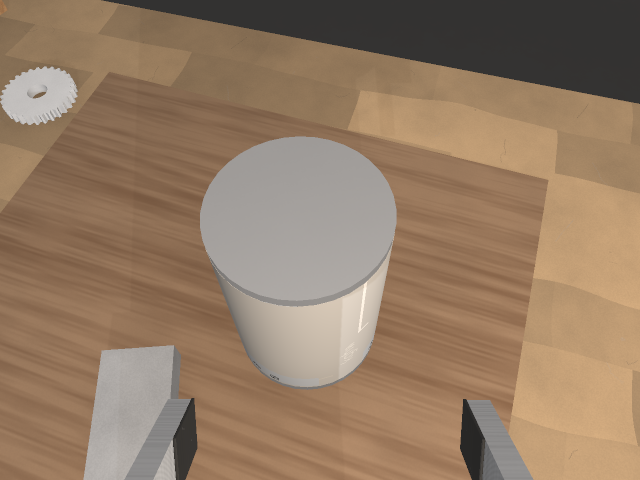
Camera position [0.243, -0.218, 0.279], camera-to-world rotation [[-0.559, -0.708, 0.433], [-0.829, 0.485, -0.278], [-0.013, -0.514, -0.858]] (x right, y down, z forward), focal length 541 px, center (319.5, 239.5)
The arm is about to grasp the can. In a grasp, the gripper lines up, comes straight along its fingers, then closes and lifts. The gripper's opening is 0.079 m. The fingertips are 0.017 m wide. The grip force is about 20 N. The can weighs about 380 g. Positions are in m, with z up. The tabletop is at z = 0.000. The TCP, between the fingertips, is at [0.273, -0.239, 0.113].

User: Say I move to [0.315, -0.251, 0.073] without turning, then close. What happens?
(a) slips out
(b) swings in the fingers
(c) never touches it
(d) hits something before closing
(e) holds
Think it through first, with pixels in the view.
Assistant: Open fingertips: [197, 337] and [393, 337]
Their height above the table: 0.073 m
Way in: clear.
The fingers overlap it by 0.010 m from their tips.
They meet a corner or a slope.
That's too steep for friction to hold.
Answer: a

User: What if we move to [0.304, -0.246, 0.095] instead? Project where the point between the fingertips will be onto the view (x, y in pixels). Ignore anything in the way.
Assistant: [295, 348]

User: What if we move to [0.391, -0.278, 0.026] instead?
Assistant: [265, 234]

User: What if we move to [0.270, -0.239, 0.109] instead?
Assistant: [335, 436]
